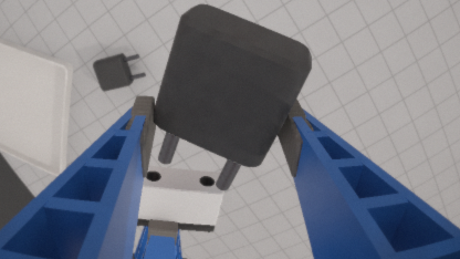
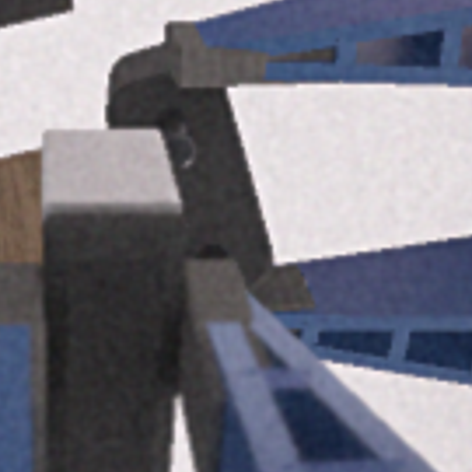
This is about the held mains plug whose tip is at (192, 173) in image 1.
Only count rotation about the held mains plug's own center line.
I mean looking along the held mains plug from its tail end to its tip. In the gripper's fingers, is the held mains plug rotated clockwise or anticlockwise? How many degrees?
Clockwise, 18°

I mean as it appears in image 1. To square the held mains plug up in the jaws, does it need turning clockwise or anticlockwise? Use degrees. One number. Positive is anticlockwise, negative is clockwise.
18
